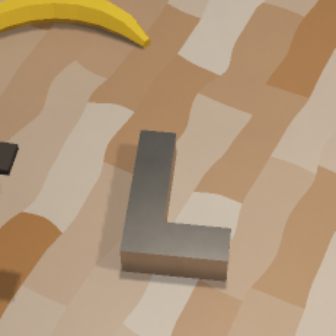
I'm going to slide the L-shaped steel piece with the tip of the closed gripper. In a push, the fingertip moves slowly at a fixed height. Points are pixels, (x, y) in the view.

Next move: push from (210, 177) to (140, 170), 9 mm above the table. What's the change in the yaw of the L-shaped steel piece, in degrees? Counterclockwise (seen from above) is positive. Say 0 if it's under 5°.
32
